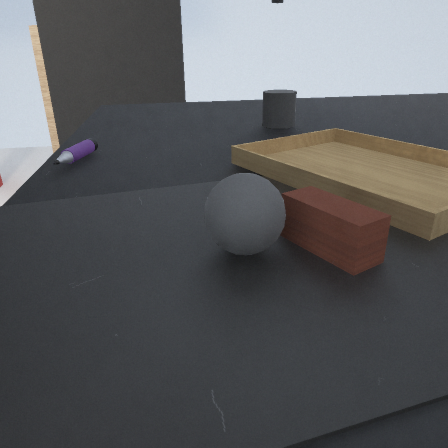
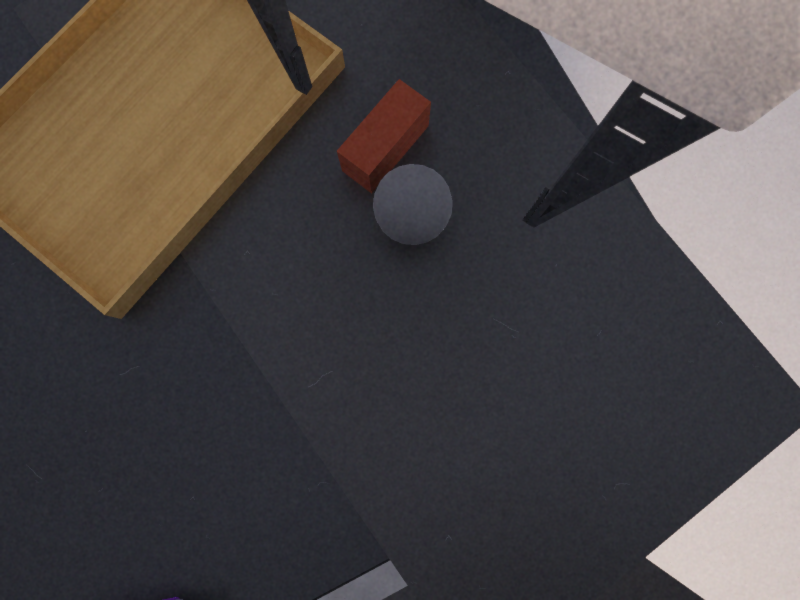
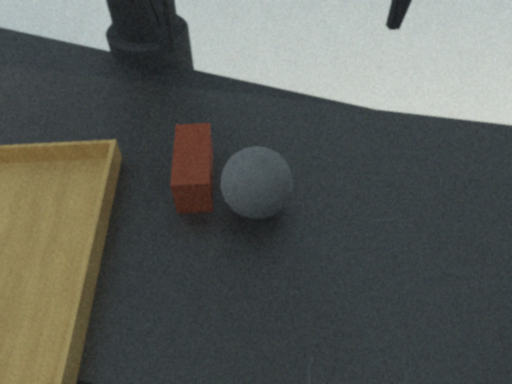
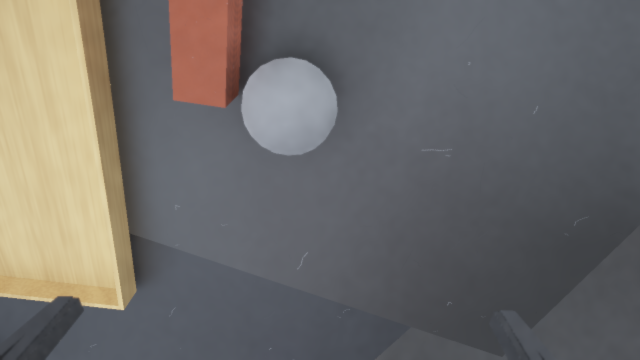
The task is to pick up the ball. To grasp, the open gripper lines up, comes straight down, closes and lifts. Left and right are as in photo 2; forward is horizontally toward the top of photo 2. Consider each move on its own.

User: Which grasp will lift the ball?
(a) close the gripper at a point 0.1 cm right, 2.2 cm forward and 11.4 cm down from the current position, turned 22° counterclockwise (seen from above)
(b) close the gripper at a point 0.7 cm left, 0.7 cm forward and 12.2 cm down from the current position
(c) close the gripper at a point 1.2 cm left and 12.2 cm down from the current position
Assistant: (a)

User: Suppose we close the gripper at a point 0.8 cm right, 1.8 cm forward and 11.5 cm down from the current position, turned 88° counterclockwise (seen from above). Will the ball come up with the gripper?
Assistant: Yes.

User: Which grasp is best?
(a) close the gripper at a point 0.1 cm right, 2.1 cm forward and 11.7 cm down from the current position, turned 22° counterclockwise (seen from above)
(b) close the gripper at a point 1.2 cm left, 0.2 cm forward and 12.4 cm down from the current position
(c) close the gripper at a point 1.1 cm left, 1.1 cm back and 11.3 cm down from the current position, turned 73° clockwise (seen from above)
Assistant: (a)

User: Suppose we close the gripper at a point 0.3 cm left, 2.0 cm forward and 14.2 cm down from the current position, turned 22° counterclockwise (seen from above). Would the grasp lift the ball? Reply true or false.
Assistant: true
